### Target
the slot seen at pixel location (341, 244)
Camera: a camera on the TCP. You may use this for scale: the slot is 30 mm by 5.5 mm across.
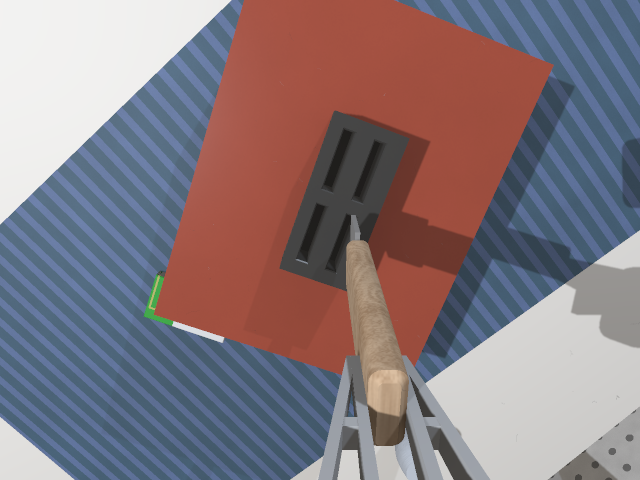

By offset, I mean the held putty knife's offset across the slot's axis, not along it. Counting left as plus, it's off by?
-4 mm

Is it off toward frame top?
Yes

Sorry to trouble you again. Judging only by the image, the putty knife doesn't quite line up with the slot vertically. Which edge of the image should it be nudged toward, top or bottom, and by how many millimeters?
Bottom, 5 mm

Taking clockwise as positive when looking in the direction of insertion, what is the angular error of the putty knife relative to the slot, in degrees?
-20°

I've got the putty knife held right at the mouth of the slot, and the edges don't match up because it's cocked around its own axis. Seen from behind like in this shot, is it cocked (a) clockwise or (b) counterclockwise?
b

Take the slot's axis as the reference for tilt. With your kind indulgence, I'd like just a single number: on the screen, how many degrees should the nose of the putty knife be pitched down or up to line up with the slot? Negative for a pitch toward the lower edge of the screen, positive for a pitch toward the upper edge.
-5°
